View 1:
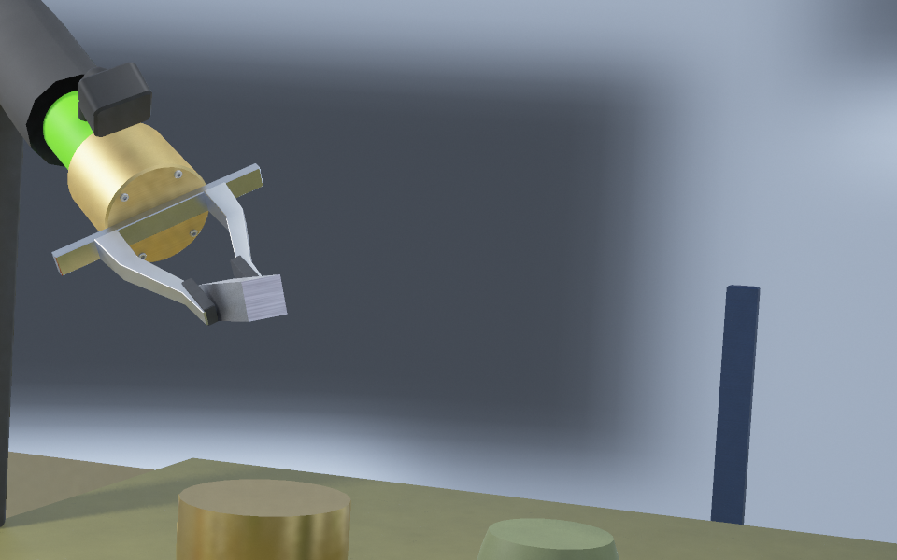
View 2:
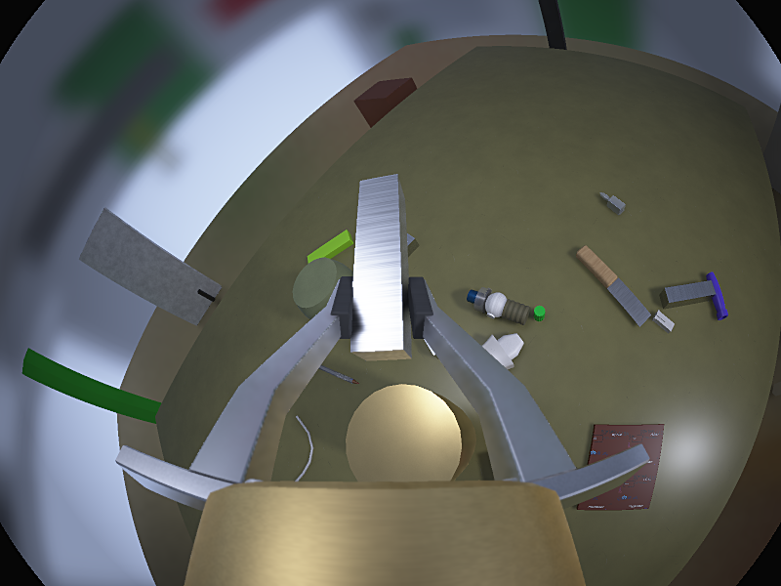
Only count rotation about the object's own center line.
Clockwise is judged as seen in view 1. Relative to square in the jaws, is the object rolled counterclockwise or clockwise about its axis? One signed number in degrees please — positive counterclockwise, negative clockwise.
-14.7
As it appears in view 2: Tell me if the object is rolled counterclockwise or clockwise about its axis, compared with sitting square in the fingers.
counterclockwise
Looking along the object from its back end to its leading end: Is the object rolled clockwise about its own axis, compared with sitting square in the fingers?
no
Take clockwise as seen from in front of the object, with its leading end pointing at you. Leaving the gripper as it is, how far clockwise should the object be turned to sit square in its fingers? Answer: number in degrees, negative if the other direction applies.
-14.7
